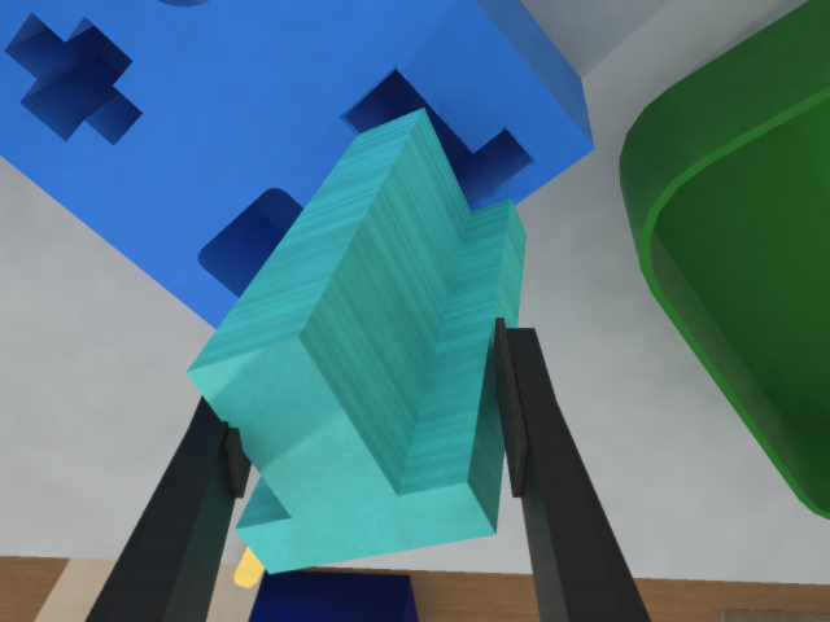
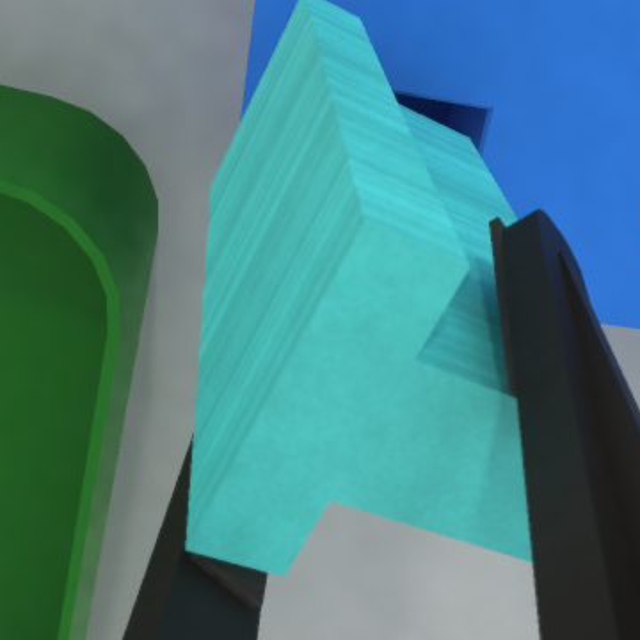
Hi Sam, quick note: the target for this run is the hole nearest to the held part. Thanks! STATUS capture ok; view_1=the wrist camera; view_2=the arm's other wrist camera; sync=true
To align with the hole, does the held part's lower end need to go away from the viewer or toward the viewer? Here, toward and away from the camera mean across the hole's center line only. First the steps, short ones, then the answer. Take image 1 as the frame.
Image 1: tip at (424, 193), hole at (423, 152)
Image 2: tip at (354, 136), hole at (379, 138)
Let g be the gap along the axis, d the offset away from image 1's camera, and s the offset to the right in image 1
s ≈ 2.7 mm
In image 1 it looks 9.1 mm out along the axis: 0.42 g + 0.91 d - 0.02 s = 9.1
In image 2 it looks -0.9 mm out along the axis: 0.33 g - 0.9 d + 0.28 s = -0.9
Solving: g = 9.9 mm, d = 5.5 mm
Final answer: Toward

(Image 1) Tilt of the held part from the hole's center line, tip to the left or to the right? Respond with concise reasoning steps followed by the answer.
Tip at (424, 193)
50 mm back along its center line: (379, 302)
If it were straight, that would be at (394, 316)
The difference has a component of 18.1 px to the left
At about 5.44 px/mm, that's 18.1 / 5.44 = 3.3 mm
Its rear end leans asin(3.3 / 50) = 4° that way, so its tip points to the right
Final answer: Right

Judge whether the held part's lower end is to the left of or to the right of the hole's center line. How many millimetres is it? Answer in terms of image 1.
Right, 2.7 mm

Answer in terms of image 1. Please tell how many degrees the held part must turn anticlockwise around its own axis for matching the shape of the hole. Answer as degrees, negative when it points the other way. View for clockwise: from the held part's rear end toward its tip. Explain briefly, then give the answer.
Across its tip, its midline runs from (390, 121) to (455, 258)
Matched to the hole, that would run from (370, 133) to (474, 248)
So it's rolled about 17° clockwise
Final answer: +17

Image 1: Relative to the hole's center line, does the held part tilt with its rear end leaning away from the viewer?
No
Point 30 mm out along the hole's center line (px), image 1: (407, 210)
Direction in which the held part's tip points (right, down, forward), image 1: [0.17, -0.53, 0.83]
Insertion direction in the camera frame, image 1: [0.11, -0.58, 0.81]
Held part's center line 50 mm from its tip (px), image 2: (392, 264)
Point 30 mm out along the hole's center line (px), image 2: (387, 200)
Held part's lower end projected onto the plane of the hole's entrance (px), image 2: (353, 118)
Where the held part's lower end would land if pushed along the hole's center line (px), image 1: (428, 174)

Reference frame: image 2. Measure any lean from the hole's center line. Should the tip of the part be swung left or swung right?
It should be swung right.

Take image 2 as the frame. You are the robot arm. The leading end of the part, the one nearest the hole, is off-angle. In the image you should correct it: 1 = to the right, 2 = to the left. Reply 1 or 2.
1
